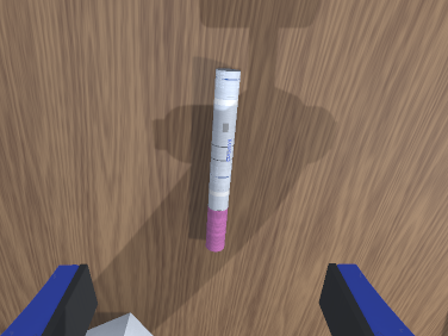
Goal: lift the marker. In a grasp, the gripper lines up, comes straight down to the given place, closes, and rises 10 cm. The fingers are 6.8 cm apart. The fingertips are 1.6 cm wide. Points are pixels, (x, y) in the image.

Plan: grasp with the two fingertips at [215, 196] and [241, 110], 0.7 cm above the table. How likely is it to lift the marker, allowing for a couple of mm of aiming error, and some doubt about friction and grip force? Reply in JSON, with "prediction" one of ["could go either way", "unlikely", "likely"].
{"prediction": "unlikely"}
